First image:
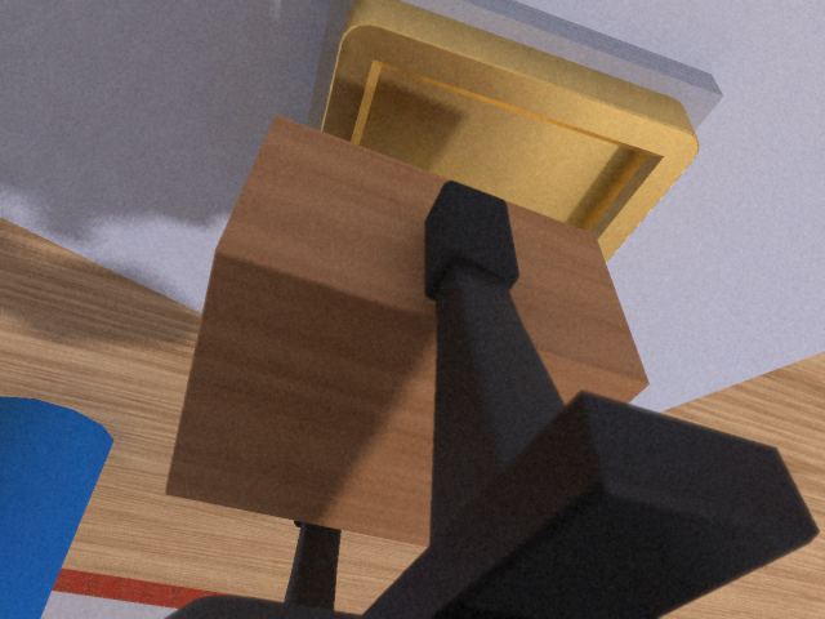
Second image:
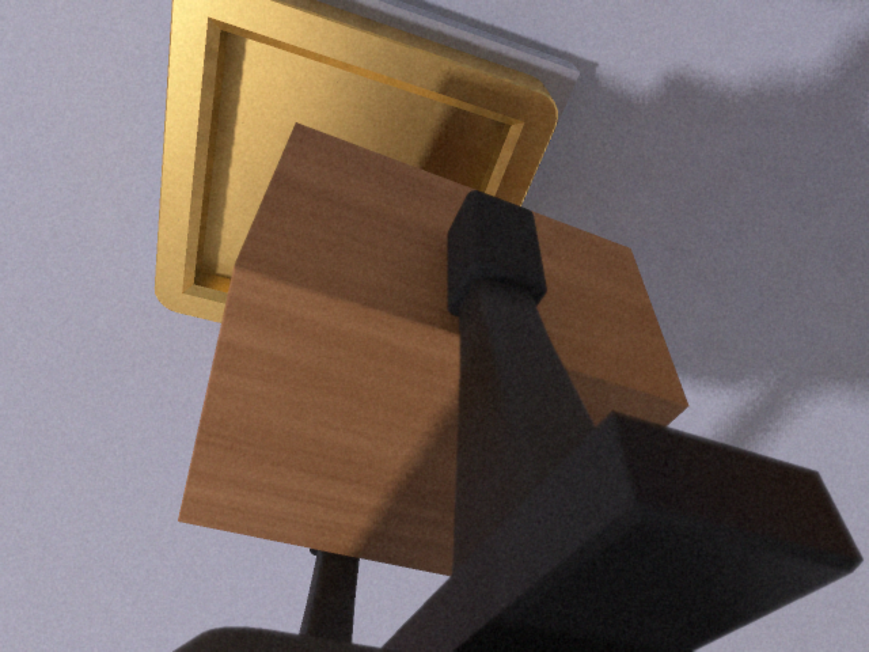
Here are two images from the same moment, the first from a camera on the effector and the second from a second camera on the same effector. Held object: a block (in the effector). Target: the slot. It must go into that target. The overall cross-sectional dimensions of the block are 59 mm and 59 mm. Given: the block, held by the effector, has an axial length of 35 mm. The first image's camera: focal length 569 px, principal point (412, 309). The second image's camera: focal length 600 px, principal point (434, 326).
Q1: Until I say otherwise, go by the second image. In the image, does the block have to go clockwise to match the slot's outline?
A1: No.
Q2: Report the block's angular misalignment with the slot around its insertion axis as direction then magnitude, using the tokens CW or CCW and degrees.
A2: CW 4
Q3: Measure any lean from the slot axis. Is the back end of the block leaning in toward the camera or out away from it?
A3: away
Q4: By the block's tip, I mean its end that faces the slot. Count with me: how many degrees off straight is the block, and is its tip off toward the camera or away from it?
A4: 8 degrees, toward the camera.
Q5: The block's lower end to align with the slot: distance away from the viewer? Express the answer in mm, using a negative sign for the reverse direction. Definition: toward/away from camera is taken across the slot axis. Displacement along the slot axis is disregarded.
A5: -3
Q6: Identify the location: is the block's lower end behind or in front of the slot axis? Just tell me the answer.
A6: Behind
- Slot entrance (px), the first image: (467, 222)
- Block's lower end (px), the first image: (387, 296)
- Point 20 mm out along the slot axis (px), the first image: (467, 283)
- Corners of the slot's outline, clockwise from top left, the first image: (380, 72), (650, 161), (524, 322), (323, 271)
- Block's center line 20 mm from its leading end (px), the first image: (381, 372)
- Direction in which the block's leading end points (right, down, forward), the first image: [0.02, -0.68, 0.73]
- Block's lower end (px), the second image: (411, 313)
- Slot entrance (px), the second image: (338, 215)
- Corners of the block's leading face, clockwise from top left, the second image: (296, 121), (630, 247), (484, 435), (232, 368)
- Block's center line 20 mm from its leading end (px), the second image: (405, 393)
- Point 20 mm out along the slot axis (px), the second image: (327, 258)
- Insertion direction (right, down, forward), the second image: [-0.01, -0.58, 0.81]
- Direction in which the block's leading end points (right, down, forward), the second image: [0.02, -0.68, 0.73]
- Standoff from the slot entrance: 30 mm
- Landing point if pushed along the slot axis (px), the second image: (413, 240)
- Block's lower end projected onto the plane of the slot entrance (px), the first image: (397, 199)
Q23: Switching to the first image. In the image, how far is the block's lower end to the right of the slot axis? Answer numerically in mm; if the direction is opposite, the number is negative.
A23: -17
